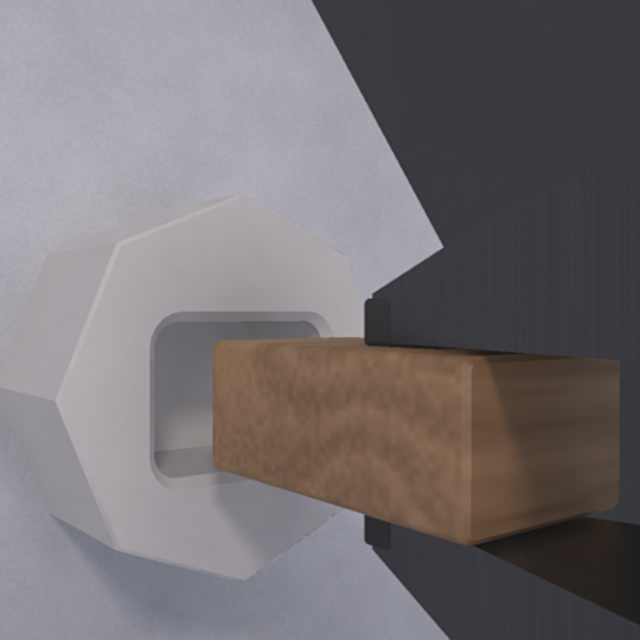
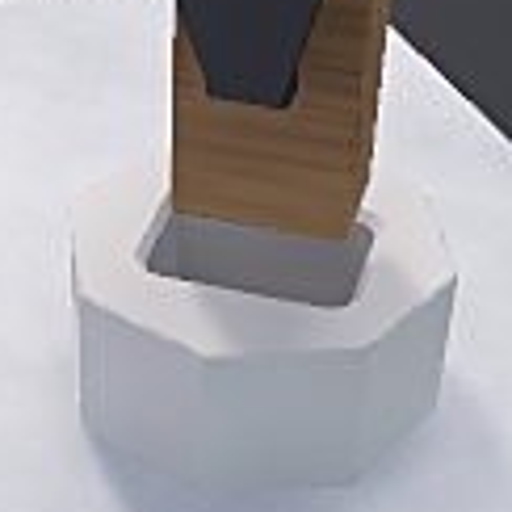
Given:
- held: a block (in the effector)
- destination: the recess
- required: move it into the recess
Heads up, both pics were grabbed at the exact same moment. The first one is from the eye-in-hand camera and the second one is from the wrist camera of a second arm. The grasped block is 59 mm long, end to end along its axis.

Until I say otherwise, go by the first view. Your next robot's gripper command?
It's lined up and straight, so slide it straight in.
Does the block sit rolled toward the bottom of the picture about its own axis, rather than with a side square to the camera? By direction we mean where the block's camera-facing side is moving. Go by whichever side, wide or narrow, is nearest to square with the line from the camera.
yes
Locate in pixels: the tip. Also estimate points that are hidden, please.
[285, 398]
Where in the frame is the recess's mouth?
[249, 395]
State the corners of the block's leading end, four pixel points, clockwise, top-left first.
[214, 344], [349, 340], [349, 446], [213, 464]
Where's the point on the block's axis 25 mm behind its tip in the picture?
[376, 412]
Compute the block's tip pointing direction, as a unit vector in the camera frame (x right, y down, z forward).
[-0.59, -0.01, 0.81]
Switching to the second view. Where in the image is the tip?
[270, 195]
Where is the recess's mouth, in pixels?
[261, 240]
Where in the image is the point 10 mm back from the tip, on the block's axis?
[273, 151]
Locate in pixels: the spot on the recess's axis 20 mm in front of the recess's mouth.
[267, 154]
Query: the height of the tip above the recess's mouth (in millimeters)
10.7
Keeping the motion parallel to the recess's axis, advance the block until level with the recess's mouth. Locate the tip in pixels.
[267, 241]
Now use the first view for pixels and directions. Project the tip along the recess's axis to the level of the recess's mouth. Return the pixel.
[253, 393]
